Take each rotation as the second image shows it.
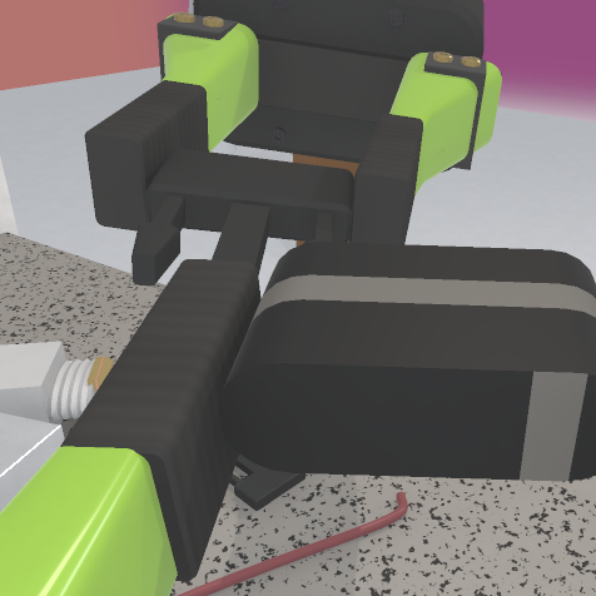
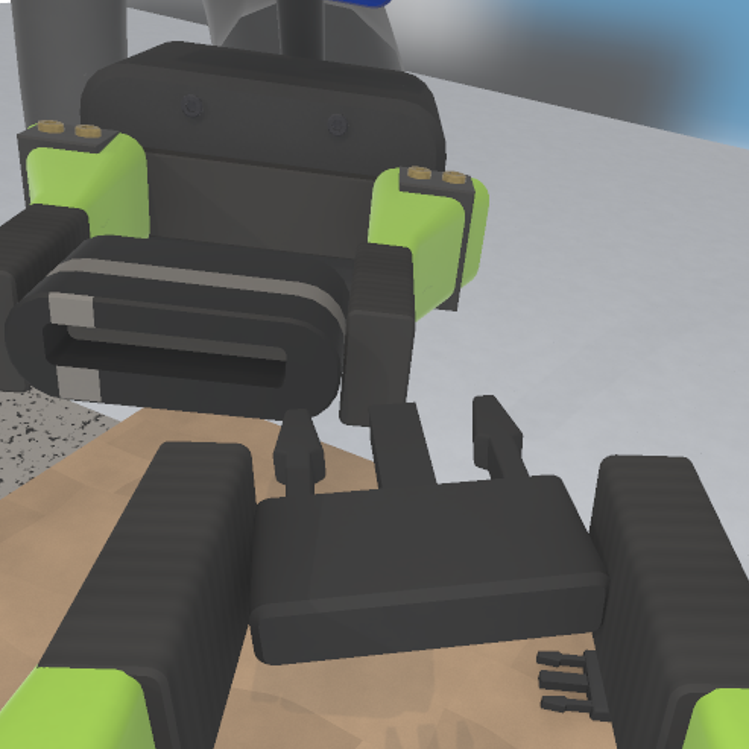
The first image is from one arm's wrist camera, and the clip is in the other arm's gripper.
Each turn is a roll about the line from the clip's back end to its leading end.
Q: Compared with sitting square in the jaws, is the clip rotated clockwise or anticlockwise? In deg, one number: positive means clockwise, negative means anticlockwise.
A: -2
